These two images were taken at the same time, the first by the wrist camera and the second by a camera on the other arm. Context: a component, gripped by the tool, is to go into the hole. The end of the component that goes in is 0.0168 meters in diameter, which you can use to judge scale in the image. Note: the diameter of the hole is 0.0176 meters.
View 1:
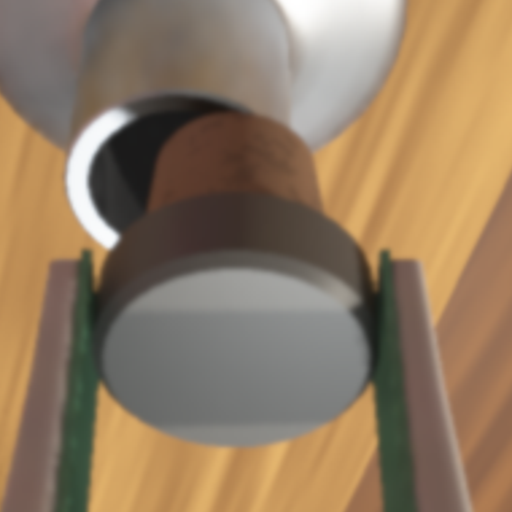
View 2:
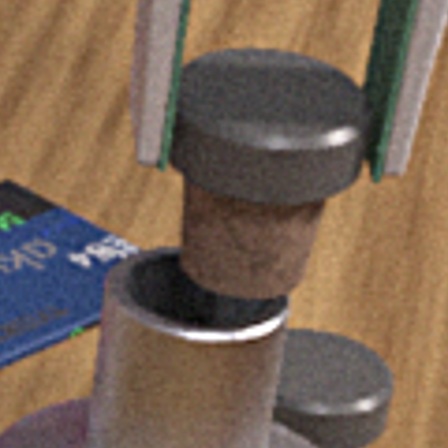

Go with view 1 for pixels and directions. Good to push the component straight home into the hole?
No. Swing the component's back end 3° toward the viewer, pivoting on its leading end. Shift the component 5.3 mm to the left and 3.0 mm away from the viewer. Then guide it straight in.
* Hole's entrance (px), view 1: [178, 185]
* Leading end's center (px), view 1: [236, 174]
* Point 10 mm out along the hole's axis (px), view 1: [175, 255]
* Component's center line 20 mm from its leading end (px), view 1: [235, 334]
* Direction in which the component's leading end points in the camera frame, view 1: [0.00, -0.66, 0.75]
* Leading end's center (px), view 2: [242, 264]
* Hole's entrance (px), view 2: [197, 288]
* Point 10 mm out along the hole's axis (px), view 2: [208, 213]
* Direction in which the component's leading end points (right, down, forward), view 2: [-0.05, 0.82, 0.57]
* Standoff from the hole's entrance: 2.0 mm
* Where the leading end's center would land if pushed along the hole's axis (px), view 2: [240, 278]
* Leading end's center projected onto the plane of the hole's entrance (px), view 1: [236, 161]
